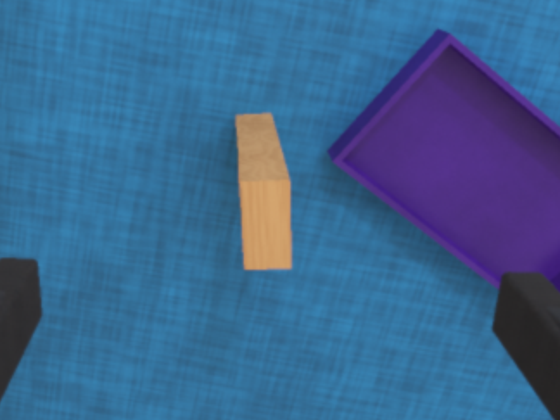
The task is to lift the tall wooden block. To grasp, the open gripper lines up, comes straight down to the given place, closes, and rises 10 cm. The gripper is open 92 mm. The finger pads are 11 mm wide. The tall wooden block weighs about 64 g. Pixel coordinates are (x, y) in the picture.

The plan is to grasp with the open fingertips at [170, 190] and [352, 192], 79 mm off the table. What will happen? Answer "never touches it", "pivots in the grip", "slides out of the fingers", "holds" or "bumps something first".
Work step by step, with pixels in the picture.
Way in: clear.
The fingers overlap it by 25 mm from their tips.
Width at the pads: 22 mm
Once gripped, the pads press on it head-on.
Weight: about 64 g
Center of mass: [259, 180], 6 mm horizontally from the middle of where it's gripped
The pads can hold that.
Answer: holds
